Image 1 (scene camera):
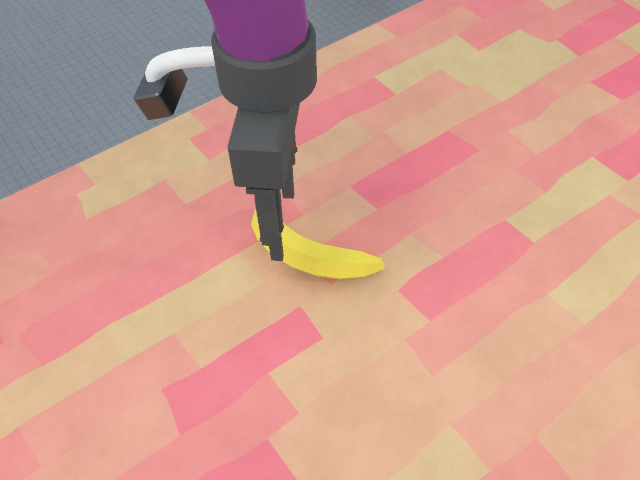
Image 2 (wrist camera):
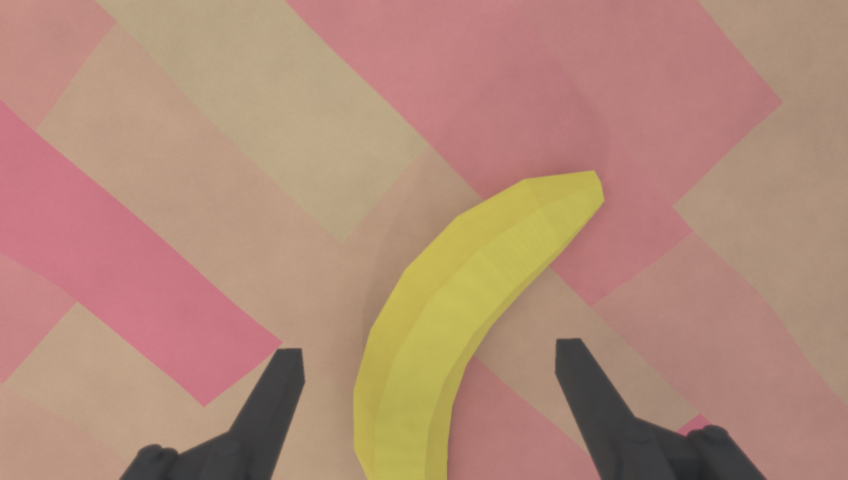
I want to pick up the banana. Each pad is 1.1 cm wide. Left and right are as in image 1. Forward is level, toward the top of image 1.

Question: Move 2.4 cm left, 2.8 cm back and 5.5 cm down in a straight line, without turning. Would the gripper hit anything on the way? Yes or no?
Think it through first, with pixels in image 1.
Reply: Path of the gripper's tip: [283, 225] to [261, 282]
Height above the table: 5.4 cm to -0.1 cm
After 3.0 cm, a finger hits the banana at [283, 224].
Answer: Yes
